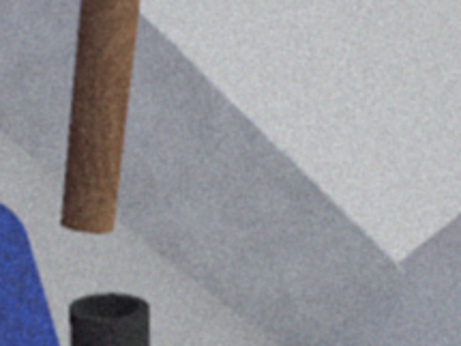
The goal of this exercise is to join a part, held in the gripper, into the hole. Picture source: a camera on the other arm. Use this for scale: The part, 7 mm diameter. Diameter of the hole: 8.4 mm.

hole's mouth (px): (109, 306)
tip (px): (86, 226)
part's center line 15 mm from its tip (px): (99, 107)
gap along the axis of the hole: 0.0109 m
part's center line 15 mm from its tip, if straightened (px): (83, 106)
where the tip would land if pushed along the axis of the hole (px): (89, 305)
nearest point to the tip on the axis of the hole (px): (107, 227)
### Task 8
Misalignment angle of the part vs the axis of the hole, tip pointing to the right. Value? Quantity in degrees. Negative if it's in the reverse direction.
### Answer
-8
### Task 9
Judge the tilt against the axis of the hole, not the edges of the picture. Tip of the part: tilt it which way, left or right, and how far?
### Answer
8° to the right
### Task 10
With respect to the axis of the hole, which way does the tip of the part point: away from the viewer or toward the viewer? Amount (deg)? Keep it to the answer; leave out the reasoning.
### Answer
2° toward
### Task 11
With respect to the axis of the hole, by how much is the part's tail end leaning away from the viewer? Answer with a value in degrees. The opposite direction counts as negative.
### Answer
+2
